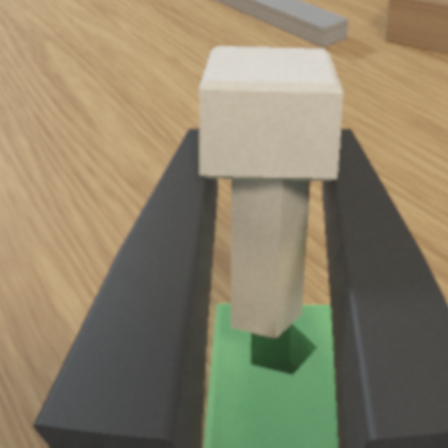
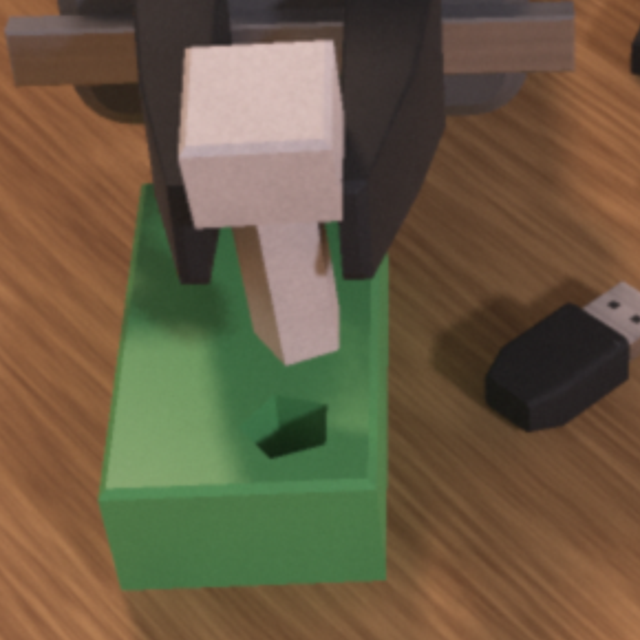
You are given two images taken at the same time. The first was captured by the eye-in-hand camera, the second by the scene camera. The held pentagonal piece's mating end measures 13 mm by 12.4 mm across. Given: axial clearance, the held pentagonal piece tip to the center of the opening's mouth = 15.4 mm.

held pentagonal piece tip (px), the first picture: [263, 313]
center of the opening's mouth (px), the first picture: [280, 347]
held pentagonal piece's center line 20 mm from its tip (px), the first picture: [266, 220]
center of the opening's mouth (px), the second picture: [287, 425]
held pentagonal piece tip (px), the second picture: [300, 330]
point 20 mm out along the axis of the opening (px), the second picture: [272, 325]
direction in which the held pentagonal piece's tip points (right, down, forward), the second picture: [0.04, 0.51, 0.86]
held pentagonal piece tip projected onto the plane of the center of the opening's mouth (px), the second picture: [311, 406]
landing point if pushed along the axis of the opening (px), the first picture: [262, 363]
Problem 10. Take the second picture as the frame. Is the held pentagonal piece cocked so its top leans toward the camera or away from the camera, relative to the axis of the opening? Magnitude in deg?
toward, 9 degrees
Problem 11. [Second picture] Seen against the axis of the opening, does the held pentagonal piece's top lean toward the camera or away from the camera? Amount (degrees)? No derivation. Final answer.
toward, 9 degrees
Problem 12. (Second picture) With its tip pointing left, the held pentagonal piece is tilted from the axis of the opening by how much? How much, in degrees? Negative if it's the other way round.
-2
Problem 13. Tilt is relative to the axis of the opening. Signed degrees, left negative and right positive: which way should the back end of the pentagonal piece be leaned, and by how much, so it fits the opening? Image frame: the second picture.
+2°
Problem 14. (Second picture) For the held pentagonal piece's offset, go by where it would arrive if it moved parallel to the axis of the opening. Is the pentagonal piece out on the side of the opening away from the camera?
Yes
